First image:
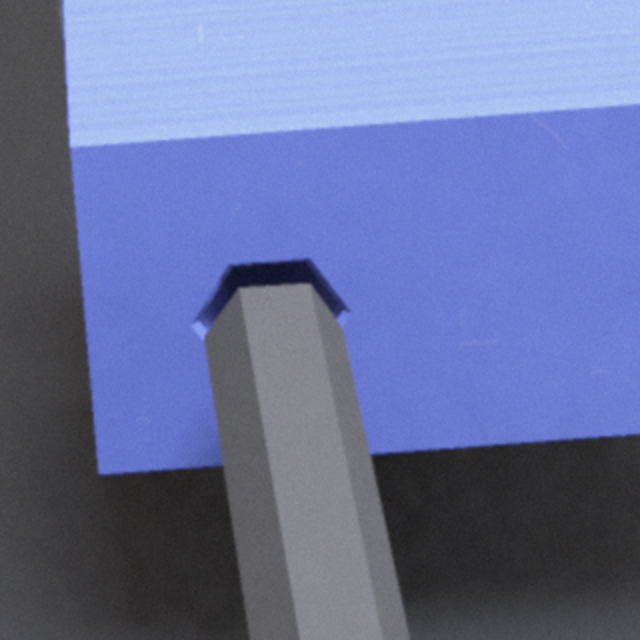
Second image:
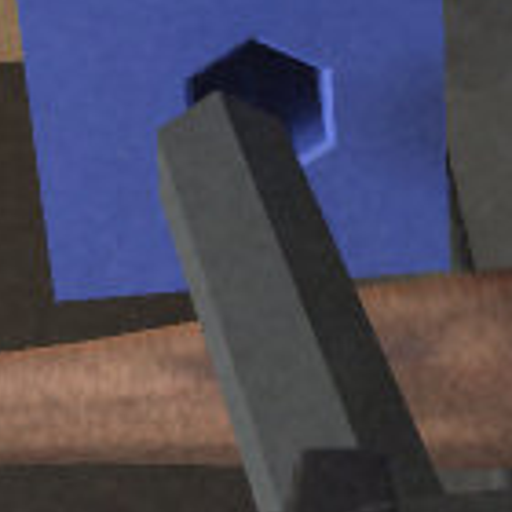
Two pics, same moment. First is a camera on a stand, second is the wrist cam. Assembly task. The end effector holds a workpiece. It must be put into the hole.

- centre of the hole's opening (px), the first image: (271, 319)
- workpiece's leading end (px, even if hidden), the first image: (272, 325)
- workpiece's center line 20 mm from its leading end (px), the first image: (304, 501)
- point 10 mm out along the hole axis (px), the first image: (282, 390)
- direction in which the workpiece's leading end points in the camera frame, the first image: [-0.08, -0.62, 0.78]
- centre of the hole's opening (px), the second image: (260, 113)
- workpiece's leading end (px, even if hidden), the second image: (218, 154)
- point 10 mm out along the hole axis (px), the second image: (266, 169)
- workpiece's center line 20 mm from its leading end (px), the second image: (260, 266)
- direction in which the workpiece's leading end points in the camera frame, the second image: [-0.17, -0.54, 0.82]
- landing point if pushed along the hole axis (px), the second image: (216, 121)
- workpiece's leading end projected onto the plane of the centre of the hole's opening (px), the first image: (265, 284)
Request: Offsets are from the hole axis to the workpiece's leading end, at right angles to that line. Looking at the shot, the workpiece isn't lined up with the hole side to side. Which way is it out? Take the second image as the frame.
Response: Left
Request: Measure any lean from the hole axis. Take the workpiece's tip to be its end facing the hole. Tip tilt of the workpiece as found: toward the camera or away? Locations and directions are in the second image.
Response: As found, the tip is tilted 2° away from the camera.
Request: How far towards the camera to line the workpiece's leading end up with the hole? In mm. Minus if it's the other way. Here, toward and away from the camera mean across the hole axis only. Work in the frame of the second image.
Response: 0.3
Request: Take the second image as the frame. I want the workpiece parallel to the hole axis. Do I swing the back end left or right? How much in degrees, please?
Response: 7 deg left
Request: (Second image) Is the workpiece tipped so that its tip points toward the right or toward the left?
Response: Its tip points toward the left.
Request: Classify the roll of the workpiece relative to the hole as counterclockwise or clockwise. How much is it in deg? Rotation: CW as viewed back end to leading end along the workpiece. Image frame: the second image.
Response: 3 deg clockwise
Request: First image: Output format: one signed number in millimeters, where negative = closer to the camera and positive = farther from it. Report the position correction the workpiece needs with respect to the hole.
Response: 3.6
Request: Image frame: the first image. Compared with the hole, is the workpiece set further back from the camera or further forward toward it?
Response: Further forward
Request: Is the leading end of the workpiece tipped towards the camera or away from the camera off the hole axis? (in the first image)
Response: towards
